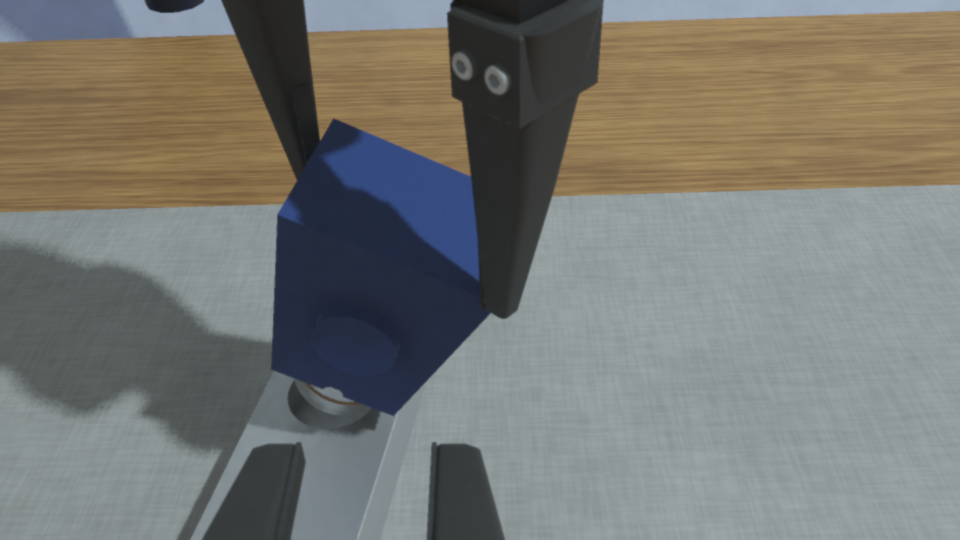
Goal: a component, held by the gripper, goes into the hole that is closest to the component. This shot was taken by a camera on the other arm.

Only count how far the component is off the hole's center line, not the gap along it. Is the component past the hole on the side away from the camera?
No

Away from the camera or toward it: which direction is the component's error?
Toward the camera.

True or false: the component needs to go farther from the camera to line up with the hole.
True

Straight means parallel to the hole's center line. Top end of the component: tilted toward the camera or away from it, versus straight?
Toward

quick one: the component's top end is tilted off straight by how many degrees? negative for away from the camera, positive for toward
+13°

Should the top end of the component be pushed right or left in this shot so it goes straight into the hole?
Left.

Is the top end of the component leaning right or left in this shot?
Right.

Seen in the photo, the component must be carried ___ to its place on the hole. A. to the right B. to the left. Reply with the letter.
B

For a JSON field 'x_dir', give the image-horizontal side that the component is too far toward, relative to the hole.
right
